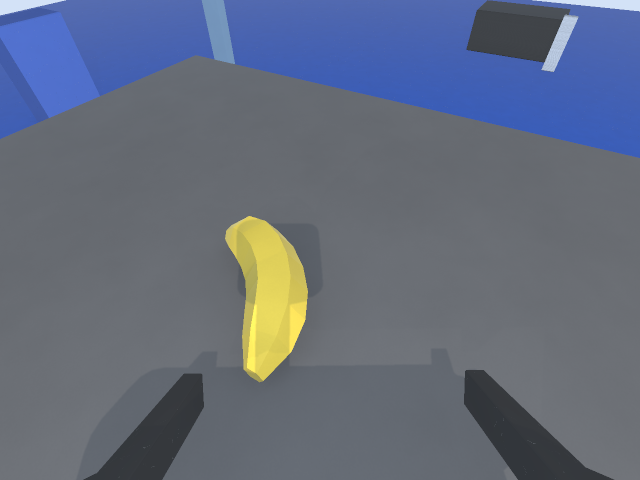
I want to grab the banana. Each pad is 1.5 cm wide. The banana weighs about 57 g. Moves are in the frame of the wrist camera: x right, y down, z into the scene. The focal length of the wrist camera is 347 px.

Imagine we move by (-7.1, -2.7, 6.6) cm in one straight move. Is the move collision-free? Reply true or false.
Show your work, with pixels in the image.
Path of the gripper's tip: (333, 389) to (211, 298)
Height above the table: 2.4 cm to -0.4 cm
After 6.6 cm, a finger hits the table at (358, 334).
Answer: false

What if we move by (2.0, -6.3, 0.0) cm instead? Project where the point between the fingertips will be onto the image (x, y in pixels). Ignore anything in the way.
(382, 236)

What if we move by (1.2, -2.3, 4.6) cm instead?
(352, 311)
